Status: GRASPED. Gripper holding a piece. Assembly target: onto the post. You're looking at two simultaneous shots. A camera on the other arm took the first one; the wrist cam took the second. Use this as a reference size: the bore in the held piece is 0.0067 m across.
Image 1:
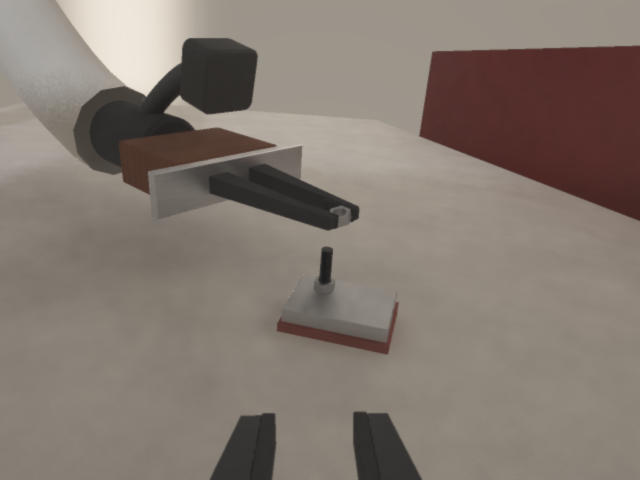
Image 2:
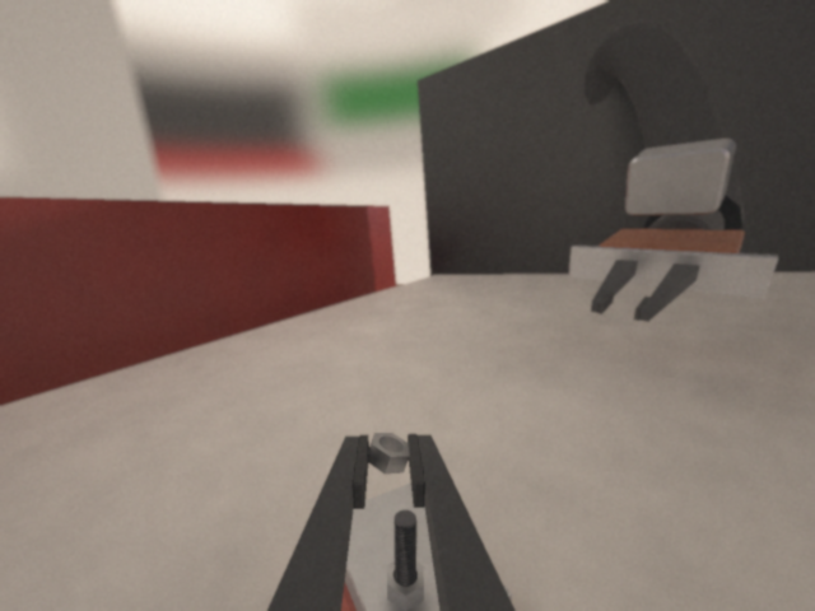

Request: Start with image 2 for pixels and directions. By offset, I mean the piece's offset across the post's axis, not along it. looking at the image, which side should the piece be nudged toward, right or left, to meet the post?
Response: right
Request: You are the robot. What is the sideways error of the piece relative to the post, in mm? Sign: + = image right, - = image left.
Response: -5.0 mm
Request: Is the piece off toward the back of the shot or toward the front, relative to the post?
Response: Toward the back
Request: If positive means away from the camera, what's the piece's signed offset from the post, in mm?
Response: +2.7 mm
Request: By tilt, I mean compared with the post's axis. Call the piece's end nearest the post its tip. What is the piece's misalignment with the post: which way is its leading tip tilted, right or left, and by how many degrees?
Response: Left, 18 degrees
